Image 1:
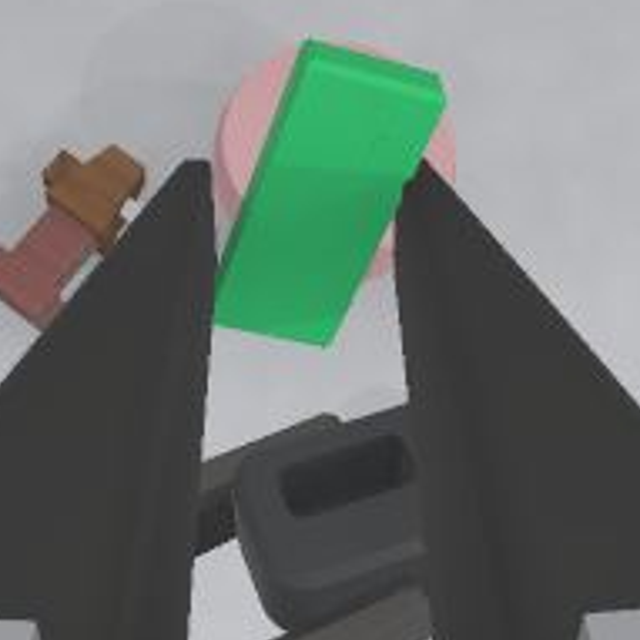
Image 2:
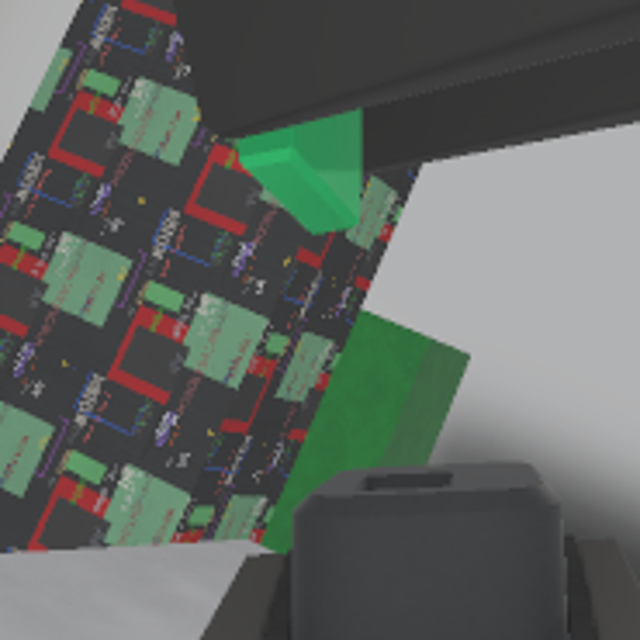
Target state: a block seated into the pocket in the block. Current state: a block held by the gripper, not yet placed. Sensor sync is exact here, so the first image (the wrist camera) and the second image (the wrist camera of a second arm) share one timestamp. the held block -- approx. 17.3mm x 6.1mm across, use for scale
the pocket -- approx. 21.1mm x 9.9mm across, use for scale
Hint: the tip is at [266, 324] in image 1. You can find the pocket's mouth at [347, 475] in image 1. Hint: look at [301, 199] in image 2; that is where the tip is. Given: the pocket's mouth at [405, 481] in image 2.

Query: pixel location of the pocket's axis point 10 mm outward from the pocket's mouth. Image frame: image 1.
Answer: [348, 439]
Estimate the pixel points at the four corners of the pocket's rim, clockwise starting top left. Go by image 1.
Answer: [271, 470], [398, 430], [423, 479], [293, 522]
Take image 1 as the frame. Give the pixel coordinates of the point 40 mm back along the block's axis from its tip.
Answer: [370, 83]
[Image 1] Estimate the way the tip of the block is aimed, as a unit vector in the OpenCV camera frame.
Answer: [-0.31, 0.75, 0.58]
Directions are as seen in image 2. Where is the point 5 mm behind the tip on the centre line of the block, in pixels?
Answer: [303, 157]
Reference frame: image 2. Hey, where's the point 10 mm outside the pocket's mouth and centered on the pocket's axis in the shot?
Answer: [403, 383]
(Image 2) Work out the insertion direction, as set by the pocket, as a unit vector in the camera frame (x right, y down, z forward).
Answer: [0.04, 0.98, -0.21]
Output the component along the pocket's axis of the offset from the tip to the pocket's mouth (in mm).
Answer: 28.9 mm
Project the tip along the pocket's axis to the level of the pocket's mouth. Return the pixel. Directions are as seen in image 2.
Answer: [302, 491]
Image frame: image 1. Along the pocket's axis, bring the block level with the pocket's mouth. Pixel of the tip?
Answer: [273, 442]
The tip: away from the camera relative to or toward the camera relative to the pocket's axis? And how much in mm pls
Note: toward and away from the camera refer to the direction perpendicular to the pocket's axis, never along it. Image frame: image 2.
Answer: Toward, 7.7 mm
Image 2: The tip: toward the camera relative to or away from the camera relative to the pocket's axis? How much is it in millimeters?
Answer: Toward, 7.7 mm
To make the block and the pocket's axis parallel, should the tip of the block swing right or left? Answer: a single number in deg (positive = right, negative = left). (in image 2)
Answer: 1.8
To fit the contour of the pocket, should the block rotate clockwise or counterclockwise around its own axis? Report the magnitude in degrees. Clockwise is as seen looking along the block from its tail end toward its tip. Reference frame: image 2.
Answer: Counterclockwise, 18.0°
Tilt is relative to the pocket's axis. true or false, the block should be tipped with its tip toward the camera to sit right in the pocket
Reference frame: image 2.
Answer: false
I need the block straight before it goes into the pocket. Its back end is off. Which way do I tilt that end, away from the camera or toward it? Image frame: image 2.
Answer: Toward the camera.
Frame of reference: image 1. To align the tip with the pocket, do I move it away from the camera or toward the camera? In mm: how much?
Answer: Toward, 6.2 mm
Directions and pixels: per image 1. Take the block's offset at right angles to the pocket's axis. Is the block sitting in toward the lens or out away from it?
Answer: out
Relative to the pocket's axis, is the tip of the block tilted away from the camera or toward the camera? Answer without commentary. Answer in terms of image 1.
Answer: Toward
